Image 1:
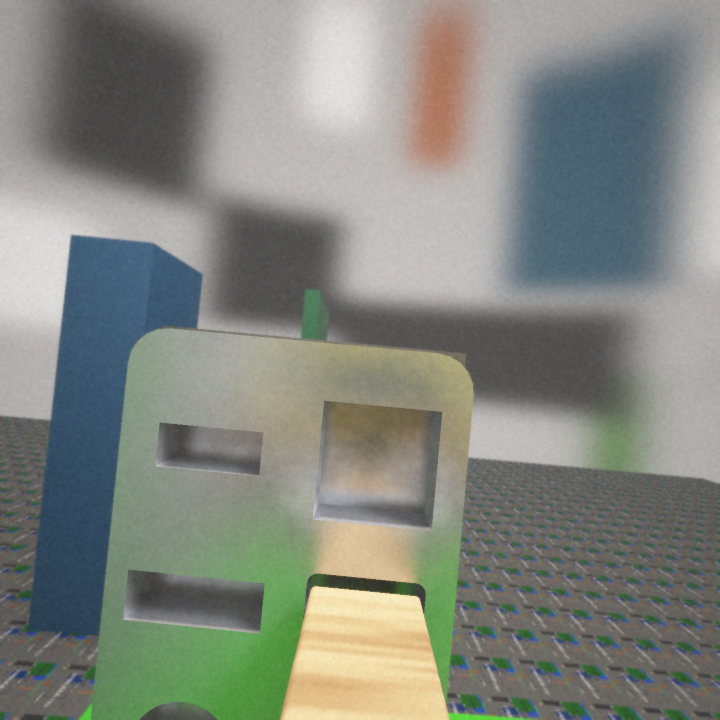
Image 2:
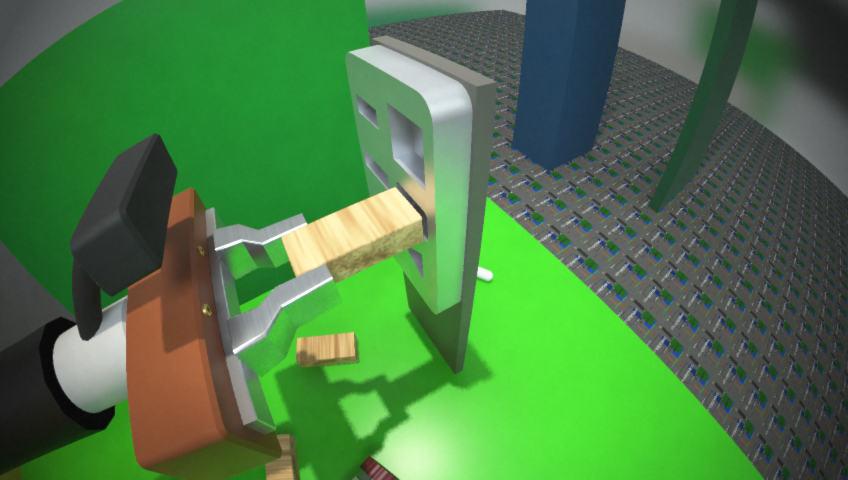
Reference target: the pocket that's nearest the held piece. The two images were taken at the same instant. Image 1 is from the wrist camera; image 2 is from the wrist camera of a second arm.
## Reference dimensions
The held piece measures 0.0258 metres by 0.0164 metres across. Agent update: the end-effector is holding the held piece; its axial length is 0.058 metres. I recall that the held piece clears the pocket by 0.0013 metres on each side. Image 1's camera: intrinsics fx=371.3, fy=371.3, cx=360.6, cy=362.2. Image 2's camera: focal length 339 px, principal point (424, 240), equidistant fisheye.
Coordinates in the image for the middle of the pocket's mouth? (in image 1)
(363, 618)

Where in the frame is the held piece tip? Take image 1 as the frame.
(362, 625)

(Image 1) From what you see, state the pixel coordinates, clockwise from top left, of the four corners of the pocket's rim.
(307, 572), (426, 584), (419, 665), (300, 653)

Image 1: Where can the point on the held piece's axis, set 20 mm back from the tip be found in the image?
(362, 702)

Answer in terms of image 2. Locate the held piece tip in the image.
(409, 213)

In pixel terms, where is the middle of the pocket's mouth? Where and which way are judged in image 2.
(412, 211)

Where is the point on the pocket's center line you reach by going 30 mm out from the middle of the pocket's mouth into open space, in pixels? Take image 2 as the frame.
(353, 237)

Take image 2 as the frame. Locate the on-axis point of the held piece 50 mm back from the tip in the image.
(310, 258)

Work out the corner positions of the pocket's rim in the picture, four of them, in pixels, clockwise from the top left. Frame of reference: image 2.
(396, 180), (426, 214), (428, 244), (399, 209)

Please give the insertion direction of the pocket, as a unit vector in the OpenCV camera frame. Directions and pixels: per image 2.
[0.86, -0.41, 0.31]

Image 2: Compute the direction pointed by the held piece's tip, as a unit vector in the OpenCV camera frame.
[0.86, -0.41, 0.31]

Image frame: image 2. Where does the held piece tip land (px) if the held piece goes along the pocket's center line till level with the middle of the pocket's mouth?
(411, 212)

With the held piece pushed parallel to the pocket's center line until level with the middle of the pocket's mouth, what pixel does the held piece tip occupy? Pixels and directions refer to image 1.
(362, 621)

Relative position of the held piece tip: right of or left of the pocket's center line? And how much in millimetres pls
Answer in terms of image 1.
left, 0.2 mm

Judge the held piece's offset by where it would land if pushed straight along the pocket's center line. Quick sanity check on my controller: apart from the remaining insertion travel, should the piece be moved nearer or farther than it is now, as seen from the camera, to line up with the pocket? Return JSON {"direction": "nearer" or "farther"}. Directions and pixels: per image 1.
{"direction": "nearer"}

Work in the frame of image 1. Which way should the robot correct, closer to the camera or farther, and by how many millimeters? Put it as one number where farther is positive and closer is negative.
-0.7 mm
